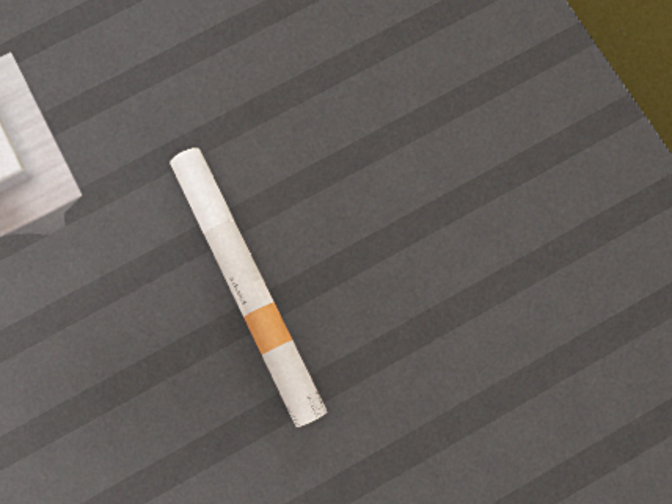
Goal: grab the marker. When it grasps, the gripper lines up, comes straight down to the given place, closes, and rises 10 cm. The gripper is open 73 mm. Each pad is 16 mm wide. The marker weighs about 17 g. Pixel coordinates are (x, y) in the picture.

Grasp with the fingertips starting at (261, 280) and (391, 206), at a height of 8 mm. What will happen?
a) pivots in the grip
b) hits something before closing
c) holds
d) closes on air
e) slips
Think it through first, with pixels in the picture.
Way in: a finger hits the marker at (246, 271).
Answer: b
